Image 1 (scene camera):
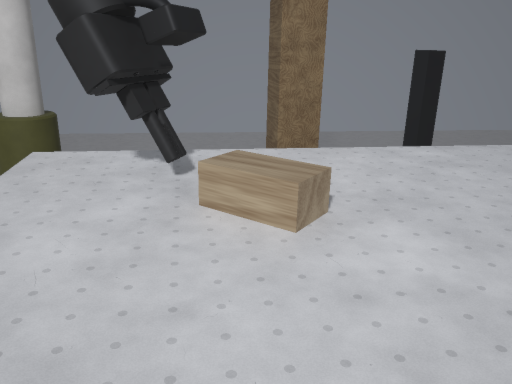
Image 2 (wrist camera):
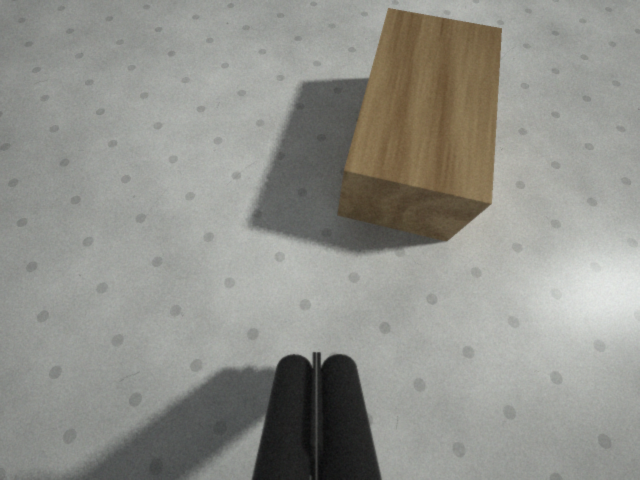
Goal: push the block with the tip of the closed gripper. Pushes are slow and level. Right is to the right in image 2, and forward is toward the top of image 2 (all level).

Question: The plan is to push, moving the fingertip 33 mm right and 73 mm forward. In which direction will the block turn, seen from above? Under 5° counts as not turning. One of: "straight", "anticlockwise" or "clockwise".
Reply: straight

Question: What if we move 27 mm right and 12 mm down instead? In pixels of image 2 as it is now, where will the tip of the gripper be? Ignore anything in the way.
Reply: [388, 368]

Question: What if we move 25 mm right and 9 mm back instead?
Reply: [394, 400]

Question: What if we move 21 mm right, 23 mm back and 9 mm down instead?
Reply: [377, 442]

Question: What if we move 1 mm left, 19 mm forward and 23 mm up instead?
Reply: [313, 302]

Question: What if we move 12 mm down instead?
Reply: [317, 368]
